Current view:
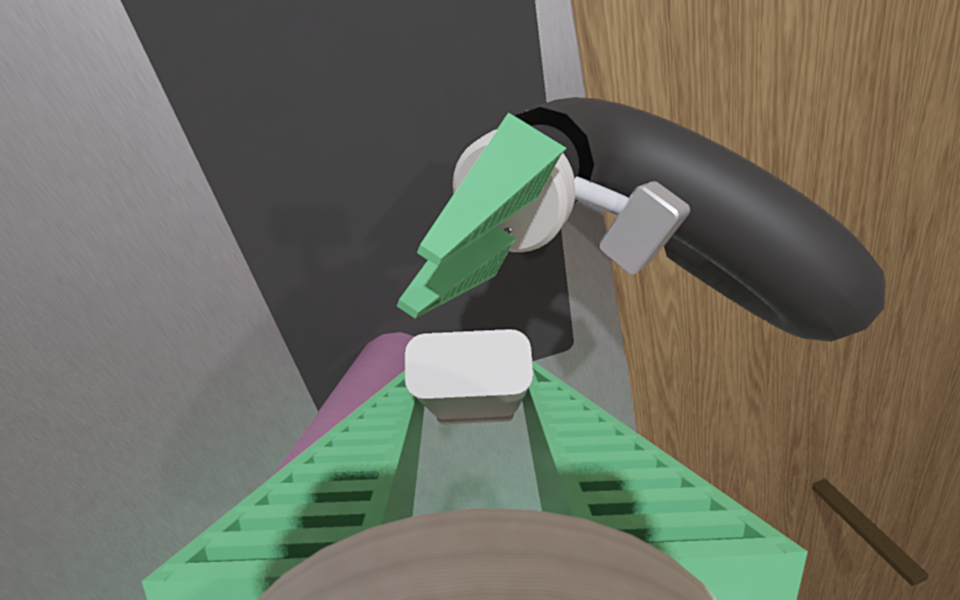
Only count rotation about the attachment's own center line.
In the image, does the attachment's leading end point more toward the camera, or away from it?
away
